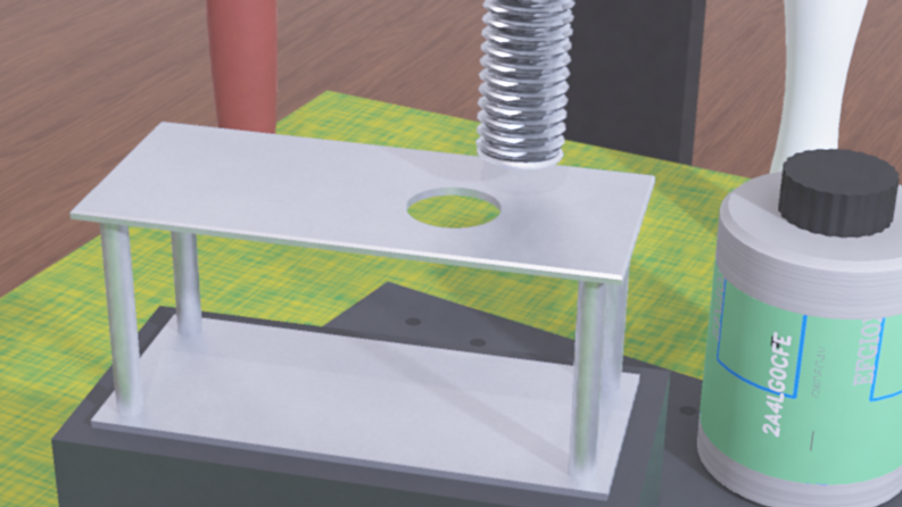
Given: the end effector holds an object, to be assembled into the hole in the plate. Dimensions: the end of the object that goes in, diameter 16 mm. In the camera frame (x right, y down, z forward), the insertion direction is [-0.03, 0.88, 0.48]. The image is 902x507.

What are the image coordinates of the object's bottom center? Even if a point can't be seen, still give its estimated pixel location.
(519, 155)

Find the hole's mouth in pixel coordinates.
(453, 207)

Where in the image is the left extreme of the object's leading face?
(479, 153)

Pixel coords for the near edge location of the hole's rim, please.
(452, 228)

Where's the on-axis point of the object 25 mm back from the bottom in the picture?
(527, 20)

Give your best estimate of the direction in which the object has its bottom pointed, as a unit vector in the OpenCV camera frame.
[-0.05, 0.90, 0.42]

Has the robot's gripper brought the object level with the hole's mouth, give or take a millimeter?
No

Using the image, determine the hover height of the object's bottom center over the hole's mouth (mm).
6.8 mm

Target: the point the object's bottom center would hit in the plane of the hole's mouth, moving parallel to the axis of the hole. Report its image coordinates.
(518, 190)

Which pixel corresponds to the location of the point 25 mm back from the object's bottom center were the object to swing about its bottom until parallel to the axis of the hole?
(524, 23)

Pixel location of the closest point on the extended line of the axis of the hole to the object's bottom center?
(454, 172)

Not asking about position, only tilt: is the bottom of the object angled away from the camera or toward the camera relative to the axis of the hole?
Toward

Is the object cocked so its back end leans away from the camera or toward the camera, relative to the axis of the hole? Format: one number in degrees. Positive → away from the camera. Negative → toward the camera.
3

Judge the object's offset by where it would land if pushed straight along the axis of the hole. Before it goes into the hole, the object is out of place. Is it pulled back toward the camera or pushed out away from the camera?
Pushed out

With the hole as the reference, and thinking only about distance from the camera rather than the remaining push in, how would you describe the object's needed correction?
Closer to the camera

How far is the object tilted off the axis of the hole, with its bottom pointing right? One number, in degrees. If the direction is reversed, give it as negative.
-1
